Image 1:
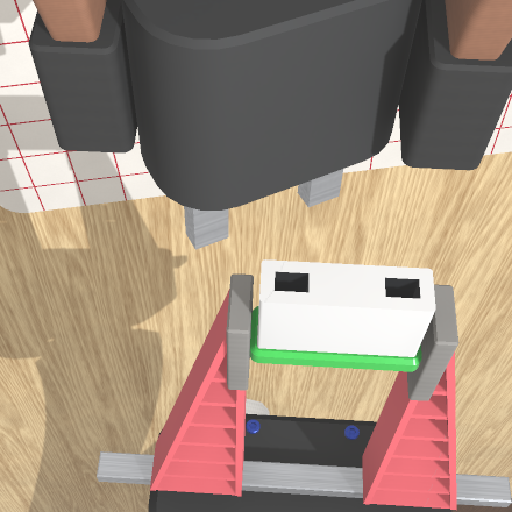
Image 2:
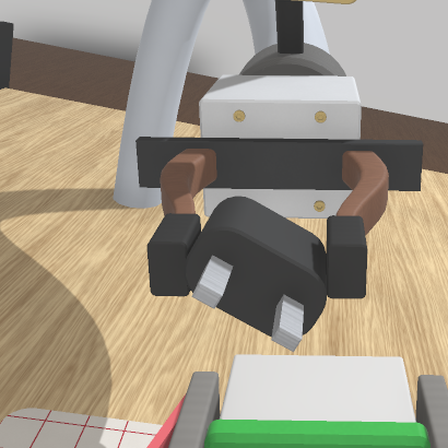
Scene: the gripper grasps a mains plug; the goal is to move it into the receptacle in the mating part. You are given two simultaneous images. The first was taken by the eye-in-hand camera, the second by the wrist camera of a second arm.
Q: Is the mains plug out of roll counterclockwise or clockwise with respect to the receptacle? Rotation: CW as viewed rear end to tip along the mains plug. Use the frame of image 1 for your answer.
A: Counterclockwise

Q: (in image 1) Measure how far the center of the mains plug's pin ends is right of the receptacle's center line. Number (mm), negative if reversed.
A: -17.2

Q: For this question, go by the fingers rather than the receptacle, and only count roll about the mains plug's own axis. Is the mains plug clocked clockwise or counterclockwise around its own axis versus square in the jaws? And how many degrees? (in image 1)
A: 30 deg counterclockwise

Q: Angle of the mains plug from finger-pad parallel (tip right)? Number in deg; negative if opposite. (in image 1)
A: 0

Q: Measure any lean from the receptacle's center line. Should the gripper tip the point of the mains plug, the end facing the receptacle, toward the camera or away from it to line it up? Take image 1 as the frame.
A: Away from it

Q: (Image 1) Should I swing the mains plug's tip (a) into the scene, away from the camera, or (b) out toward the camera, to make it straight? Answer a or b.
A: a
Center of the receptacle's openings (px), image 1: (347, 285)
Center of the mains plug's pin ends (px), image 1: (263, 216)
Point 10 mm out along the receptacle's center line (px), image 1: (353, 255)
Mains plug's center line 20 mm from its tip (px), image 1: (268, 129)
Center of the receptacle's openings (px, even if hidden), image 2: (318, 377)
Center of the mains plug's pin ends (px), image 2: (246, 319)
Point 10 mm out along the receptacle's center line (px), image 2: (318, 348)
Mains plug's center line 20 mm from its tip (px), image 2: (255, 282)
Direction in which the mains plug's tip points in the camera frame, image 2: [-0.01, 0.17, -0.99]
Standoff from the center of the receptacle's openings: 20.6 mm
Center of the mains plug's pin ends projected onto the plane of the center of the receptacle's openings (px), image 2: (234, 375)
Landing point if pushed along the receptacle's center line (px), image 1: (260, 281)
